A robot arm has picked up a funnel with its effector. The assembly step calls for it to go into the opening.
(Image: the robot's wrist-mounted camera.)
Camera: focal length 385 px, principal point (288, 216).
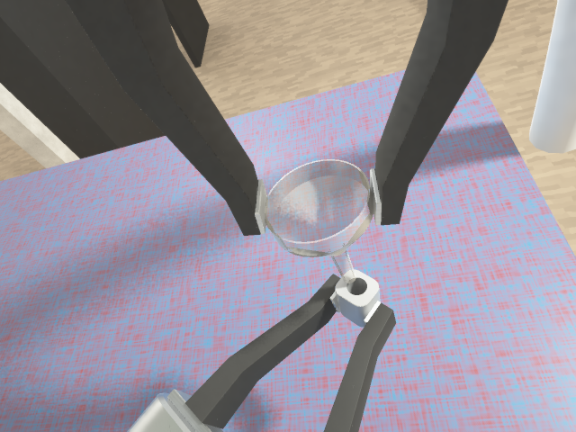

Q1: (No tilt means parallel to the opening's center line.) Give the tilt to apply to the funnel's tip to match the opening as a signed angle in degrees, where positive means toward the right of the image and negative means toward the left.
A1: -7.1°
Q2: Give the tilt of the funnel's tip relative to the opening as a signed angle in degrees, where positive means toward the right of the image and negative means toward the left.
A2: +7.1°
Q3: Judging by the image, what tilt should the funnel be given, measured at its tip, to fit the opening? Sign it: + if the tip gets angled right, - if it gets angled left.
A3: -7.1°
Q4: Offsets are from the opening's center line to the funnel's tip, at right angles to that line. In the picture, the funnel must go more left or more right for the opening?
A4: More right
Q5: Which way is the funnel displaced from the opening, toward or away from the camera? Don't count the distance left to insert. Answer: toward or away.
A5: away
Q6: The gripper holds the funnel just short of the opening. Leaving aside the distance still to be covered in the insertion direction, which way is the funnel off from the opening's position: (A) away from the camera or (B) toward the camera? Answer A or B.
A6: A
